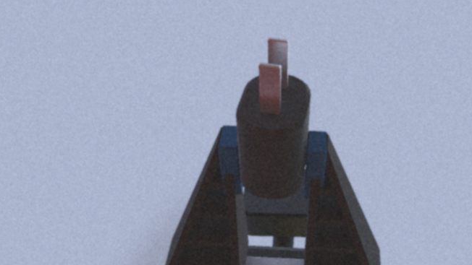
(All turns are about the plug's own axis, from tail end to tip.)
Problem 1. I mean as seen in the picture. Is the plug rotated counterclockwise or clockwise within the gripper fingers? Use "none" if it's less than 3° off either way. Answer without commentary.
clockwise

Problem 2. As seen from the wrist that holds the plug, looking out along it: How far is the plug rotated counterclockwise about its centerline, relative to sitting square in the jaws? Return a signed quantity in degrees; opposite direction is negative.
6.4

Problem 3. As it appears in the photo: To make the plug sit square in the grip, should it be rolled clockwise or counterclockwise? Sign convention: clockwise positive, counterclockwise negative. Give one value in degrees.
-6.4

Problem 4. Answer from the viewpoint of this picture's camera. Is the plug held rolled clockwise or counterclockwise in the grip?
clockwise
